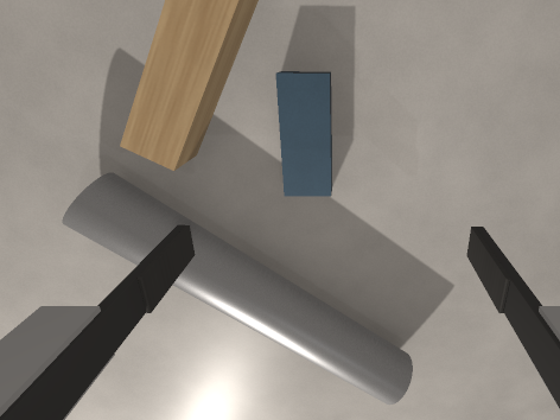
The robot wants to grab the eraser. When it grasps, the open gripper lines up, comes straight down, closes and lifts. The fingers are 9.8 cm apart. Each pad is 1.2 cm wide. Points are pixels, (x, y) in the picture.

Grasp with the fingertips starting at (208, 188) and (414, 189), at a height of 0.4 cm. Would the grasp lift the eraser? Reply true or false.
true
